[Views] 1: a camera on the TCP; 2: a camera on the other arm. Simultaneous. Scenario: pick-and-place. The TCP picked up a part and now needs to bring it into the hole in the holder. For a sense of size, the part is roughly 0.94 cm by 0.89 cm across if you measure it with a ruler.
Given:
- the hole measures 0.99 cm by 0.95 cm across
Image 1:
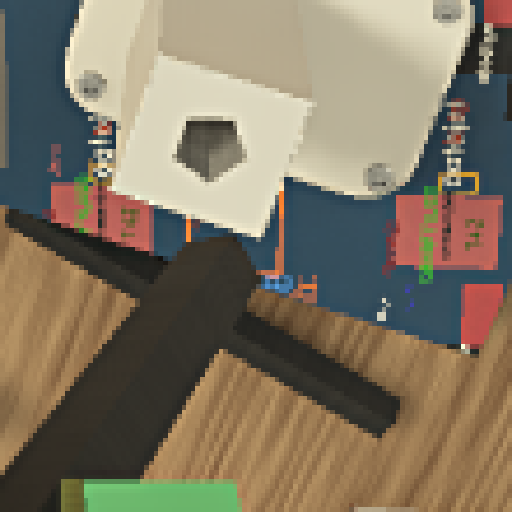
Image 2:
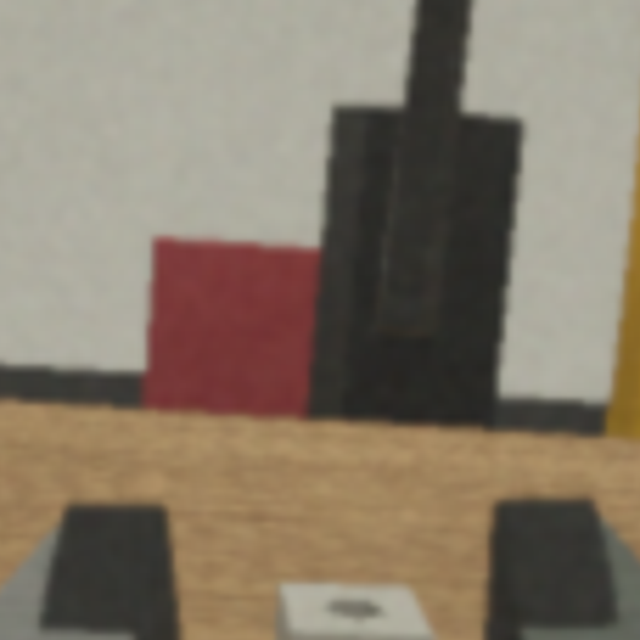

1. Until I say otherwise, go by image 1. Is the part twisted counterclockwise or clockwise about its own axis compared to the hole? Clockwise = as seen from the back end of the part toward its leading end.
Counterclockwise
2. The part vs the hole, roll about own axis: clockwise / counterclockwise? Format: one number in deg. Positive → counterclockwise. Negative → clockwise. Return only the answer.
15
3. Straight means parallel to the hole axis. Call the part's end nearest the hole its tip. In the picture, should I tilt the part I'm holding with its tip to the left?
Yes
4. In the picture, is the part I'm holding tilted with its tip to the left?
No
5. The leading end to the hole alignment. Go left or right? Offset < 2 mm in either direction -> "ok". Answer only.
ok
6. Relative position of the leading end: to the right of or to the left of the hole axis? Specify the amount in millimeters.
Right, 1 mm
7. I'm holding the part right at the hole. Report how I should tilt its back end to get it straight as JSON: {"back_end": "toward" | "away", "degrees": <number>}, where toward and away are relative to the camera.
{"back_end": "away", "degrees": 9}
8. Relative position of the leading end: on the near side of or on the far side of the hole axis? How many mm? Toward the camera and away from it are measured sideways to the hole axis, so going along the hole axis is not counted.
Near side, 4 mm
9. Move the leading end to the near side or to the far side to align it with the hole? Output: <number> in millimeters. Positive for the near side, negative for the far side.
-4
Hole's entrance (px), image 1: (210, 148)
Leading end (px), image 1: (218, 271)
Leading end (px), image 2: (403, 331)
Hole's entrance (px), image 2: (353, 607)
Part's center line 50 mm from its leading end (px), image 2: (440, 15)
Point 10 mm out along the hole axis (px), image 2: (359, 546)
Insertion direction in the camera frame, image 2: [-0.08, 0.97, 0.21]
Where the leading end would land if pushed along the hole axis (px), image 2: (376, 607)
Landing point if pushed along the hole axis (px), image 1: (216, 125)
